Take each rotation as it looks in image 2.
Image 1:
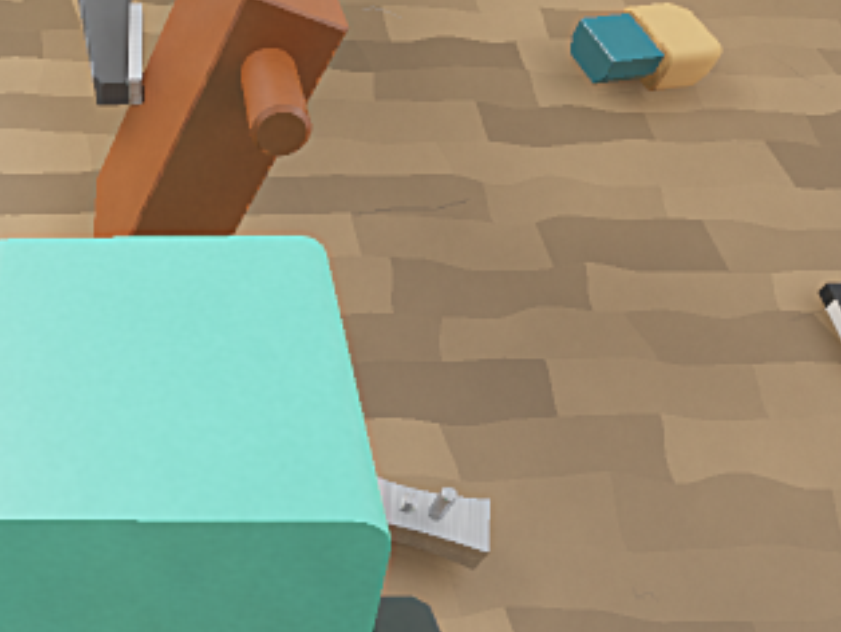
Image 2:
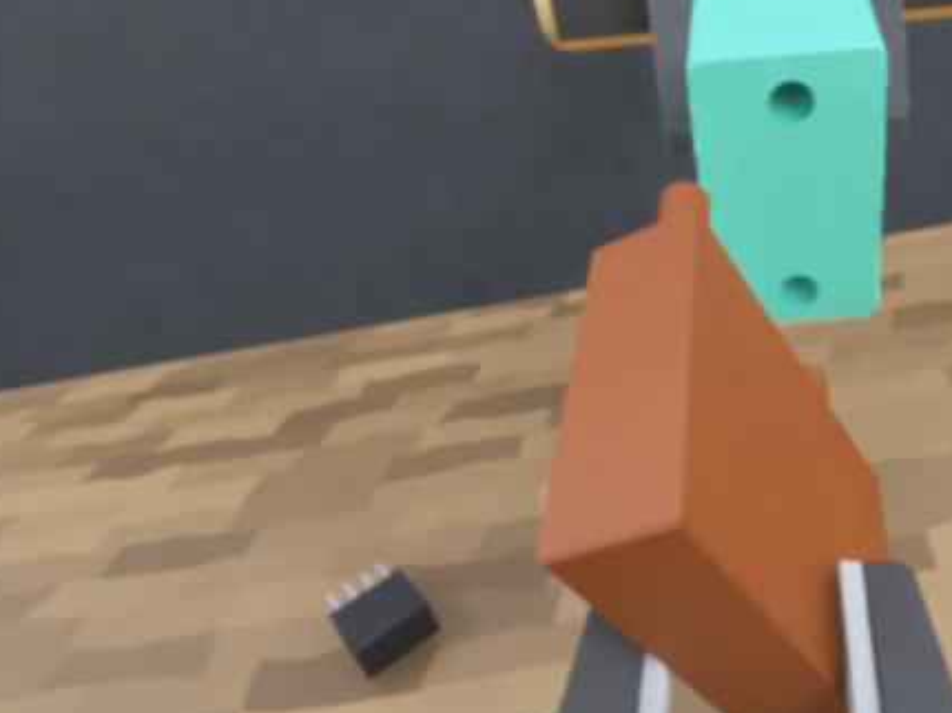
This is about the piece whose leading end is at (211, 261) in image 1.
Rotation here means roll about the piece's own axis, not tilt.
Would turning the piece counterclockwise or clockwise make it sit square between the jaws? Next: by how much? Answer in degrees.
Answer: Clockwise, 25 degrees
